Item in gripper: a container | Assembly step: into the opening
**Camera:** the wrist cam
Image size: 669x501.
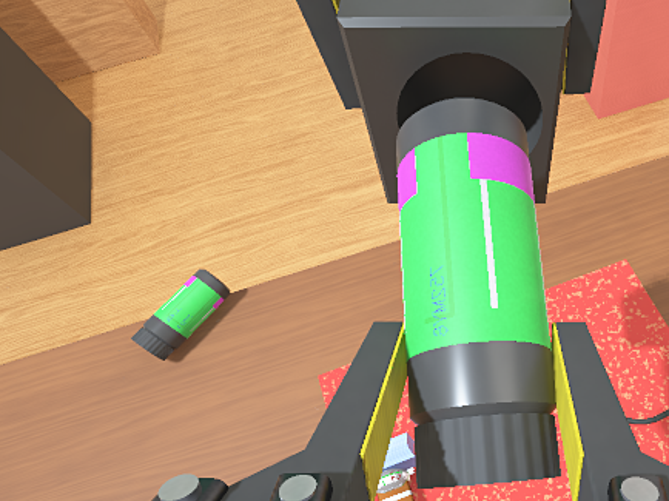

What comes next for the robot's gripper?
Swing the container's rear end 6.1° left and 11.7° toward the camera, pivoting on its leading end. Move the container 2 mm right. Then guide it straight in.
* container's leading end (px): (461, 139)
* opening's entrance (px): (470, 123)
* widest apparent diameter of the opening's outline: 146 px
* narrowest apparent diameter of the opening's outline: 125 px
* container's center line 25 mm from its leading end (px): (469, 236)
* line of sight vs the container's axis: 53.3°
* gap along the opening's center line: 7 mm
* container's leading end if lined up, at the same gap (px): (469, 144)
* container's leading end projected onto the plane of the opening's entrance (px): (462, 118)
